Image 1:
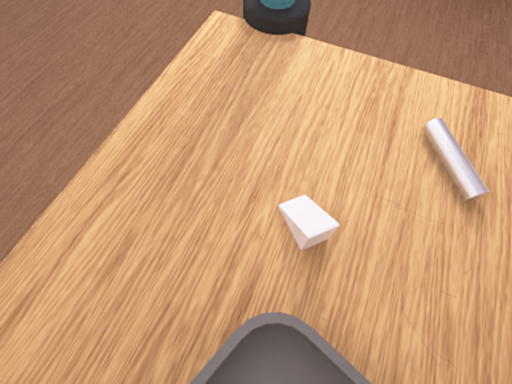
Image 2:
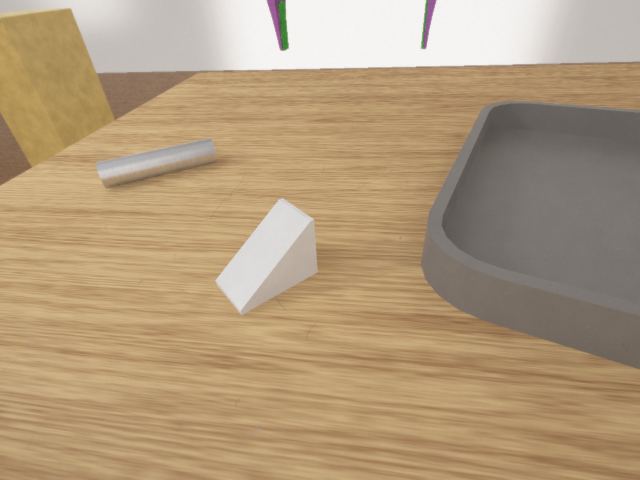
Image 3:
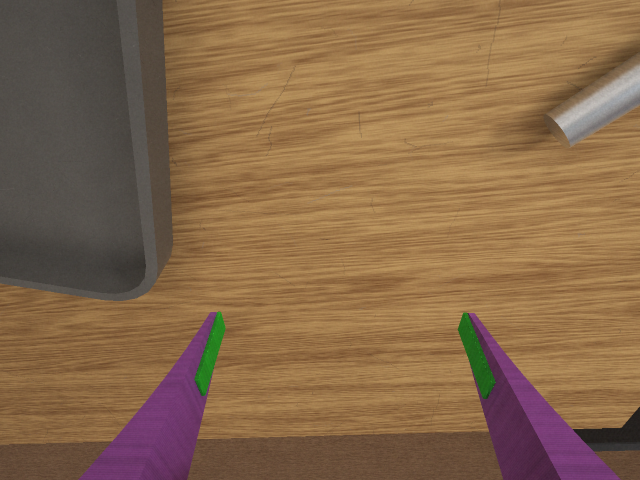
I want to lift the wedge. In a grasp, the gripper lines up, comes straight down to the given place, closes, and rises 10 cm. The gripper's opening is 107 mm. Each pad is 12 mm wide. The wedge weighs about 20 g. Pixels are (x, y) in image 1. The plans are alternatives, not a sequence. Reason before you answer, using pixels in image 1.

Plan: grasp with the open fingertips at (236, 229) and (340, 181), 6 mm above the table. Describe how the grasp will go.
Way in: clear.
The fingers overlap it by 5 mm from their tips.
Width at the pads: 26 mm
Once gripped, the pads press on it head-on.
Weight: about 20 g
Center of mass: (308, 223), 21 mm horizontally from the middle of where it's gripped
The pads can hold that.
Answer: It's held firmly, and lifts cleanly.

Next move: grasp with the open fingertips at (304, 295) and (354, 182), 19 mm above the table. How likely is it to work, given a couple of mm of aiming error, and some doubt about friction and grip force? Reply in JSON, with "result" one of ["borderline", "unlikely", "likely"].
Way in: clear.
The fingers overlap it by 14 mm from their tips.
They meet a corner or a slope.
That's too steep for friction to hold.
Answer: {"result": "unlikely"}

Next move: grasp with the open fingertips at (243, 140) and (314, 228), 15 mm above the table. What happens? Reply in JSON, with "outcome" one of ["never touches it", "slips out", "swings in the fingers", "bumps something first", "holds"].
Way in: a finger hits the wedge at (317, 228).
Answer: {"outcome": "bumps something first"}

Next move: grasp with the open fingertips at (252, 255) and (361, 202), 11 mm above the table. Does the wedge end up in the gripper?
Way in: clear.
The fingers overlap it by 19 mm from their tips.
Width at the pads: 26 mm
Once gripped, the pads press on it head-on.
Weight: about 20 g
Center of mass: (308, 223), 3 mm horizontally from the middle of where it's gripped
The pads can hold that.
Answer: Yes.

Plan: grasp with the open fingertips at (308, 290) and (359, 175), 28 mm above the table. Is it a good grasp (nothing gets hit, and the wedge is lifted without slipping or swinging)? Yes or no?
Way in: clear.
The fingers overlap it by 5 mm from their tips.
They only catch its edge, so the first finger pushes it aside.
Answer: No
